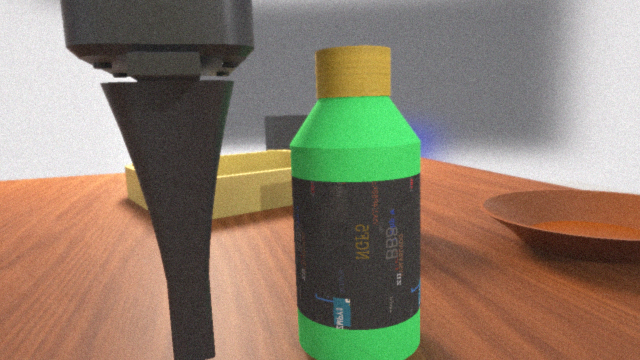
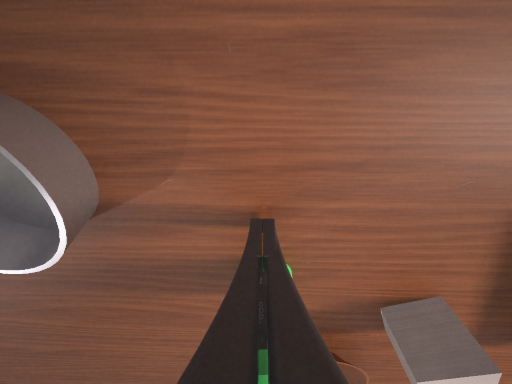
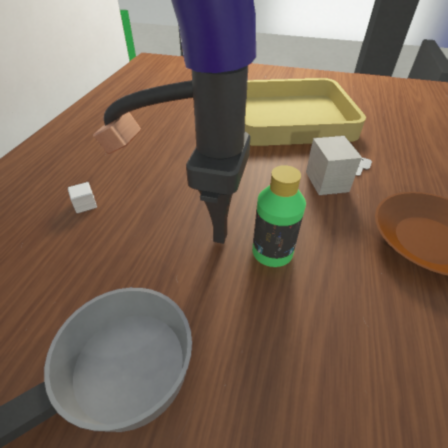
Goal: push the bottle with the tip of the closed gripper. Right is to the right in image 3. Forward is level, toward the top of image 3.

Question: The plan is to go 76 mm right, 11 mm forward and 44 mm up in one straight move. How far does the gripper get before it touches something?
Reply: About 37 mm
